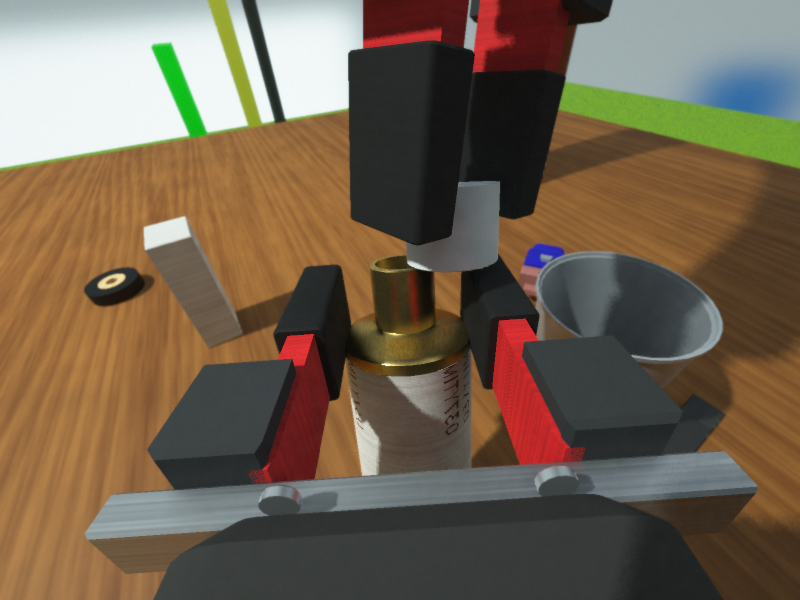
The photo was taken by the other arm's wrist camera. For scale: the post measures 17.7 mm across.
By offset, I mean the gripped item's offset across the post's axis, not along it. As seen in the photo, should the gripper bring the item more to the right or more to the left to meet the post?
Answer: It should bring it more to the left.
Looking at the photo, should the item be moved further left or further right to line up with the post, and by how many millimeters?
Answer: Further left, 13.2 mm
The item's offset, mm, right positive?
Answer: 13.2 mm
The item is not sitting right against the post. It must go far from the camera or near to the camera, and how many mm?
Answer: Far from the camera, by 4.9 mm.
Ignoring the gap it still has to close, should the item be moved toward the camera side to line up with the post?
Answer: No
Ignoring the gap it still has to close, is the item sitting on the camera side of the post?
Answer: Yes
